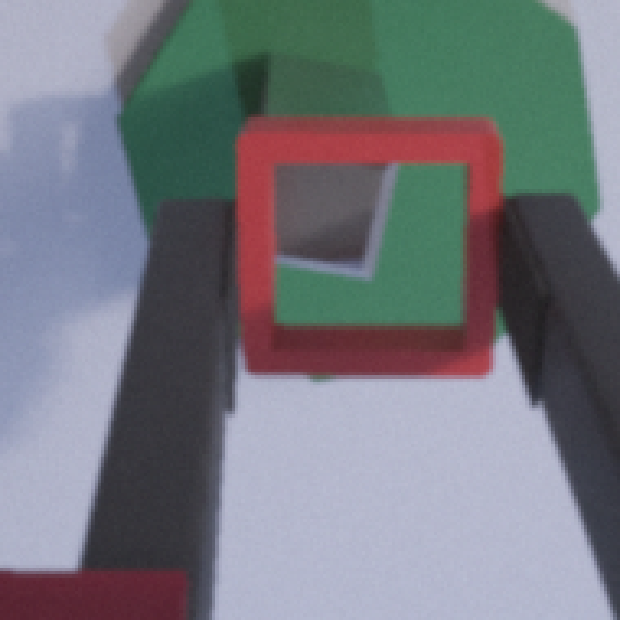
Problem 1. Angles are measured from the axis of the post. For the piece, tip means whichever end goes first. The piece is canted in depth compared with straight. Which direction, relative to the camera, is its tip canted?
Away from the camera
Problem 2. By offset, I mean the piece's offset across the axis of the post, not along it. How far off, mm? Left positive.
-6.8 mm
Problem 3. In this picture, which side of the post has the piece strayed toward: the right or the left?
It has strayed toward the right.
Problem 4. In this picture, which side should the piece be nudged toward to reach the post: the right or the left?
It should be nudged toward the left.
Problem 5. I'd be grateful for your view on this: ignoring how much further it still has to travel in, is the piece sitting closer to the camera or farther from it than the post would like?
farther
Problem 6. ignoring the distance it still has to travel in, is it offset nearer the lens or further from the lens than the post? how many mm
further from the lens, 2.3 mm
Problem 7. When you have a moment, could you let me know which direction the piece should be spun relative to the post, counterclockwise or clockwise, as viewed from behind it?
Clockwise
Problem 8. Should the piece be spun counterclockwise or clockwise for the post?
Clockwise
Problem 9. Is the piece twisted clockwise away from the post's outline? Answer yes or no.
No
